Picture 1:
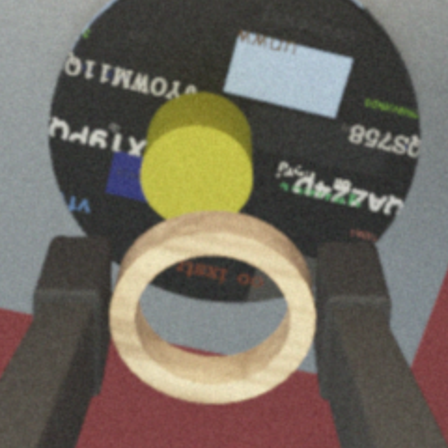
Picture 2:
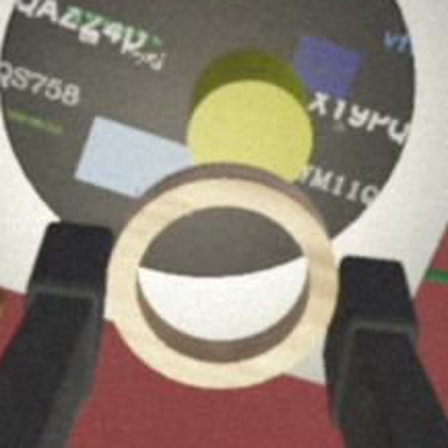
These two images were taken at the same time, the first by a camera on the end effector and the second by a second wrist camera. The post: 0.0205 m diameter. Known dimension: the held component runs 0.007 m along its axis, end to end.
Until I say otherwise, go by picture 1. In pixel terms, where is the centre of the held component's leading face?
[214, 295]

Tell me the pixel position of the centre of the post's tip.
[196, 177]

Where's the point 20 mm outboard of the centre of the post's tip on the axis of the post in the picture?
[192, 228]

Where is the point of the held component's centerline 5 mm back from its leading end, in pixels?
[213, 315]

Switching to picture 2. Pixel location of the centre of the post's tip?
[249, 139]

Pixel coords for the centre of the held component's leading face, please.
[222, 264]

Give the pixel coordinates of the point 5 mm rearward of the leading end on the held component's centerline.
[223, 281]

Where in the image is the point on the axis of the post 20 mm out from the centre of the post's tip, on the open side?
[251, 189]

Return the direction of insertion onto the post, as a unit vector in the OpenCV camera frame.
[-0.05, -0.35, 0.93]

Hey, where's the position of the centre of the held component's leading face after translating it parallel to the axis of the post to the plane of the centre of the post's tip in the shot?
[224, 143]

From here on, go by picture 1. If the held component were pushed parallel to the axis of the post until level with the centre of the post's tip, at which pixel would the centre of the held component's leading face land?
[218, 172]

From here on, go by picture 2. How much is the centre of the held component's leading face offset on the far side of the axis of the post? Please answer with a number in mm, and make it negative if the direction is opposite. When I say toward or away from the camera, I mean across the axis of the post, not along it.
0.6

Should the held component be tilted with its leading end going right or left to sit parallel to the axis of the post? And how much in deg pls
right, 1 deg

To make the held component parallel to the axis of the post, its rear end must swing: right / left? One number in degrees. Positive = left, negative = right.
1

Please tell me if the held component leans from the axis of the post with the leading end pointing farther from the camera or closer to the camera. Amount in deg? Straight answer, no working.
farther, 2 deg

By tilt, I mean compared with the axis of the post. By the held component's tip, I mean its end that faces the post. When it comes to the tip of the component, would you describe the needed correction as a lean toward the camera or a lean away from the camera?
Toward

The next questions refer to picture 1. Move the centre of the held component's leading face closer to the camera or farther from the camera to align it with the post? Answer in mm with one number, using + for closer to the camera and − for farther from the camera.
-1.3
